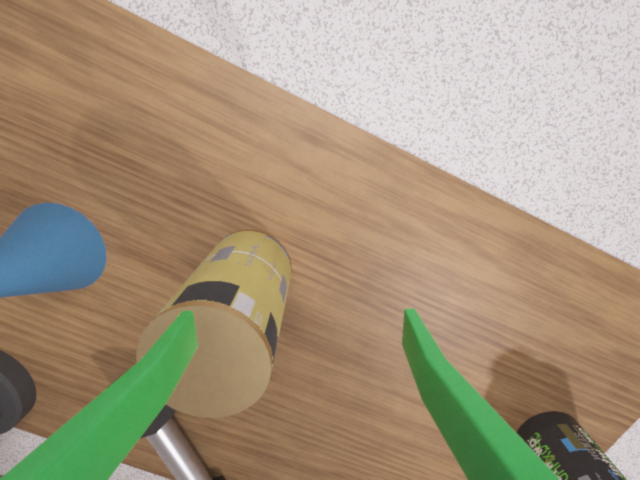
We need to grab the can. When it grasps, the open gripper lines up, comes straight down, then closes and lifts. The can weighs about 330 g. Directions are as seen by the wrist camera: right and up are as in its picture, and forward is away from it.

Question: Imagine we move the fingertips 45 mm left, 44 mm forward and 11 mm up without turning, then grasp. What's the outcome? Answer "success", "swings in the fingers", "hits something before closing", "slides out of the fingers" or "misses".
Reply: slides out of the fingers

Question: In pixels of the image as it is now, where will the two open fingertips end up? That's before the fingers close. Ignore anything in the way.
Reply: (139, 285) and (294, 283)
